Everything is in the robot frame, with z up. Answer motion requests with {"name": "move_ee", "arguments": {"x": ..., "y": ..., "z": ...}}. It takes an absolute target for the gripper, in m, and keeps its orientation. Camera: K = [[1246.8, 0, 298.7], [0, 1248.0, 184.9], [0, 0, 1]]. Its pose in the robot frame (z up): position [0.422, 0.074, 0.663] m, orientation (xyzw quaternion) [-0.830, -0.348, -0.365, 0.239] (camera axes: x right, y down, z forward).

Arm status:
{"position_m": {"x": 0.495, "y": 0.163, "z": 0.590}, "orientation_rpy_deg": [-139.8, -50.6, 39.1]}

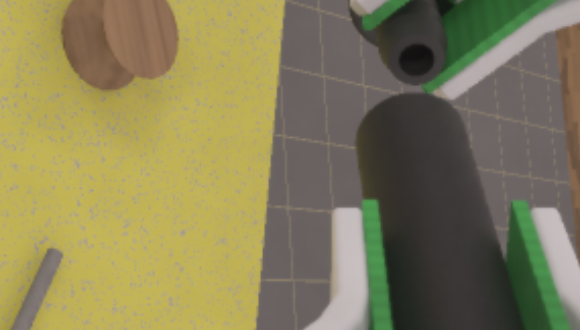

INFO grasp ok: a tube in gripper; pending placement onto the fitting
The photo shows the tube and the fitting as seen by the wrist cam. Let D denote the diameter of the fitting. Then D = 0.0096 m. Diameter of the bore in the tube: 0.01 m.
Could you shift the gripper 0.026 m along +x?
{"name": "move_ee", "arguments": {"x": 0.521, "y": 0.163, "z": 0.590}}
